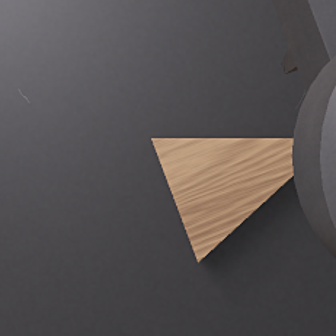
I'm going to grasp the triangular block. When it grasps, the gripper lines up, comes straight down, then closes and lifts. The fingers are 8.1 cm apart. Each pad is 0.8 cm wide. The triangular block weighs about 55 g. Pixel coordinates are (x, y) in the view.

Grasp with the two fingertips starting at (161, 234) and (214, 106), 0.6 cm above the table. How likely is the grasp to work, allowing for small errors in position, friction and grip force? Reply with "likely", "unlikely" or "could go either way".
could go either way
